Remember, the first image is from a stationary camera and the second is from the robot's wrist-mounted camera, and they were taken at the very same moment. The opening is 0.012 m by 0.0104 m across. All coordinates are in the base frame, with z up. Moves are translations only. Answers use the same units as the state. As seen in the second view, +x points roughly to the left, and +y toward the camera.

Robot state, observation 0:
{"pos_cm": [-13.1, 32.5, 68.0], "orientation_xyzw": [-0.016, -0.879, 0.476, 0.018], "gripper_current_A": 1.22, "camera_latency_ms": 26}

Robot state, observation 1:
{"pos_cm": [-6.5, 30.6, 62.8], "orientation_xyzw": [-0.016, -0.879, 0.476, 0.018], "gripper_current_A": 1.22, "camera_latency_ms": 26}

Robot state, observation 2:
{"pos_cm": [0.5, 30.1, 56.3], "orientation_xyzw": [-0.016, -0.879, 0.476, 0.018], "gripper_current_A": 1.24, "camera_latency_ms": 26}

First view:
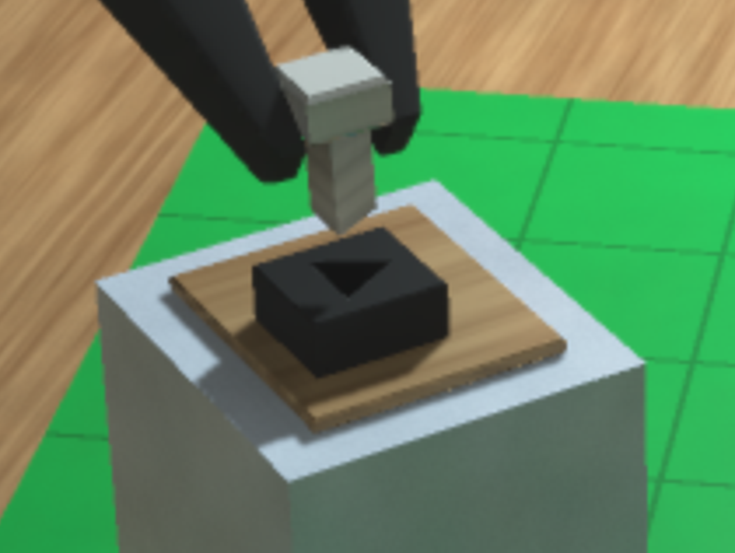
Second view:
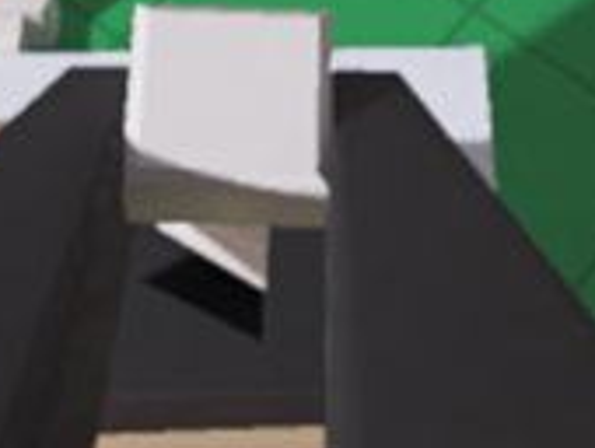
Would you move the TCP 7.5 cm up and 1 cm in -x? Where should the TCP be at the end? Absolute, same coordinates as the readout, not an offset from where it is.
[-0.5, 30.1, 63.8]

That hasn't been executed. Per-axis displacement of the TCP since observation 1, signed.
[7.0, -0.5, -6.5]

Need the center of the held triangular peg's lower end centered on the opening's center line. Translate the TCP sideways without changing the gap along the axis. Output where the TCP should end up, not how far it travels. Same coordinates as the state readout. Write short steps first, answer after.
Now at [0.5, 30.1, 56.3]
Move by [0.1, 0.0, 0.0]
x: 0.5 + 0.1 = 0.6
y: 30.1 + 0.0 = 30.1
z: 56.3 + 0.0 = 56.3
Answer: [0.6, 30.1, 56.3]
